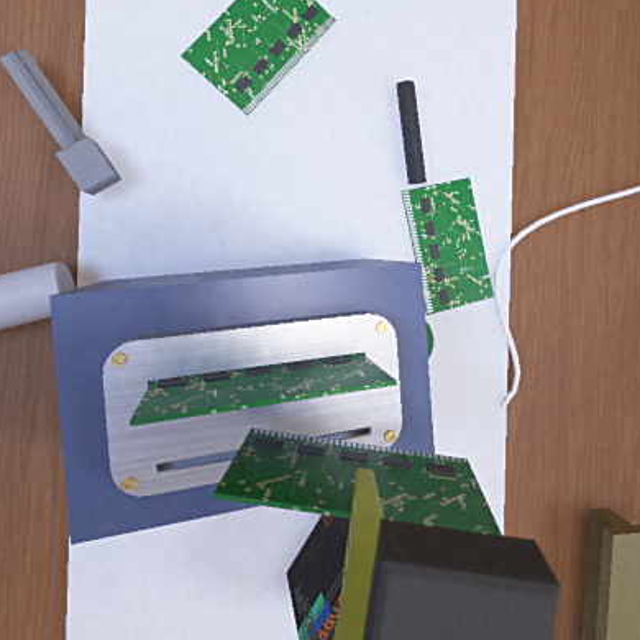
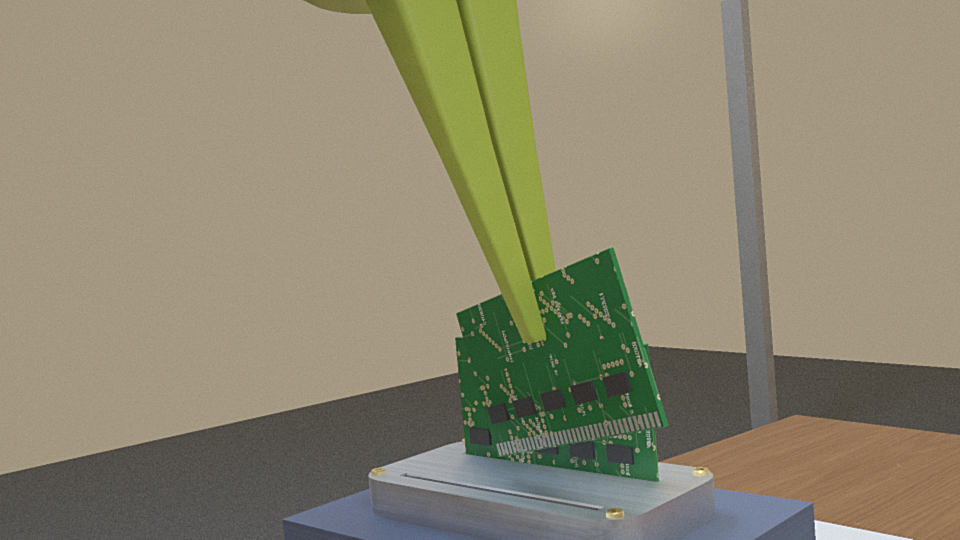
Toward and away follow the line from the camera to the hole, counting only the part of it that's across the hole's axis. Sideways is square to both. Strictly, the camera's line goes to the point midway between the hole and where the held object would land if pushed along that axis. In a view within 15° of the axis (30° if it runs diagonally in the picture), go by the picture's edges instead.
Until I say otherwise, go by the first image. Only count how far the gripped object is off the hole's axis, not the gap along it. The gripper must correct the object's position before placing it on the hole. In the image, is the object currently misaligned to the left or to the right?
To the right
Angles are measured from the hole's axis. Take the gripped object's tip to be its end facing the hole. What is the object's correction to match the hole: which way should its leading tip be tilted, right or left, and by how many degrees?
Left, 14 degrees
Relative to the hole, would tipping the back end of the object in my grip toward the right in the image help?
Yes
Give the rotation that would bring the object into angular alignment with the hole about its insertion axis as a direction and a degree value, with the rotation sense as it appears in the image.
anticlockwise 12 deg
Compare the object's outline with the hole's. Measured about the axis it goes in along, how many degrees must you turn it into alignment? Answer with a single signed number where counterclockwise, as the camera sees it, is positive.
+12 degrees
